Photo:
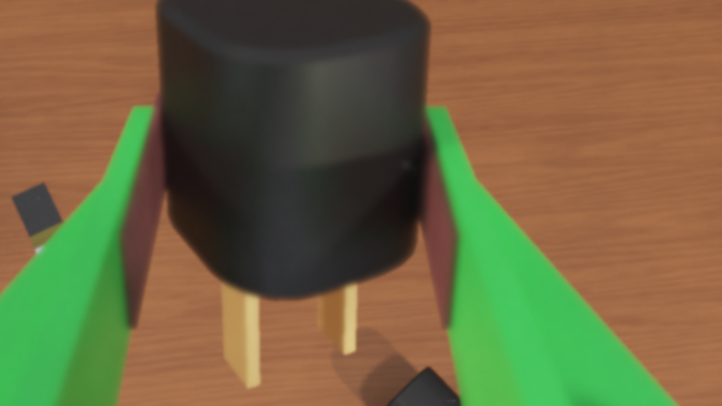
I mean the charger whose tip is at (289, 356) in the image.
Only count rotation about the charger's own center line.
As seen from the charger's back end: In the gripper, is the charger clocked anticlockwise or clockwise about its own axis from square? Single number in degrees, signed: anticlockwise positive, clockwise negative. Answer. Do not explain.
28
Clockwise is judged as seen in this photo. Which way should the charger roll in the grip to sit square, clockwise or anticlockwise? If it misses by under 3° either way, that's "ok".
clockwise
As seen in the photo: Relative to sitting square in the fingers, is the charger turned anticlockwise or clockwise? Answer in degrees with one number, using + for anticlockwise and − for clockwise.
28
